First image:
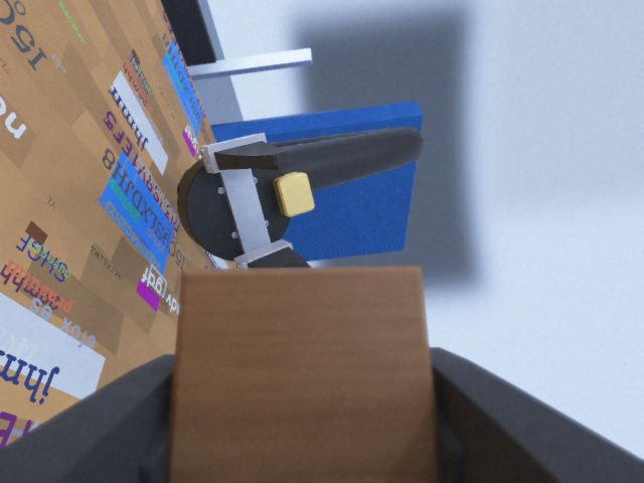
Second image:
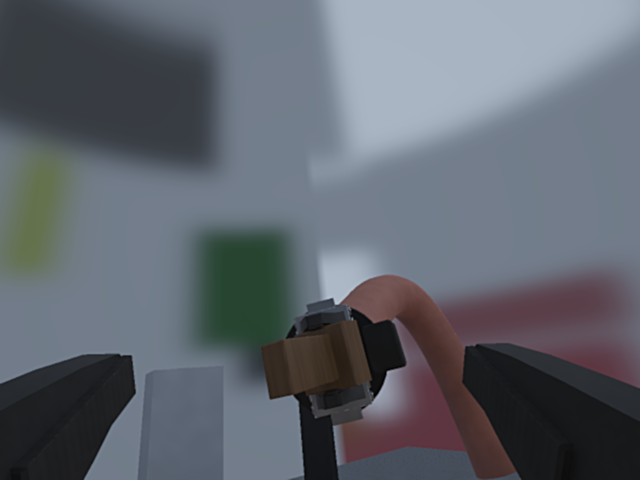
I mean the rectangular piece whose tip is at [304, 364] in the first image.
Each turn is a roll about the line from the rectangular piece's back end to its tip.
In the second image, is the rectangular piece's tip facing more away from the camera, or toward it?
toward

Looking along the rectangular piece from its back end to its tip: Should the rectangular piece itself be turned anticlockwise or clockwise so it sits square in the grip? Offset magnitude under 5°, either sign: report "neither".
neither
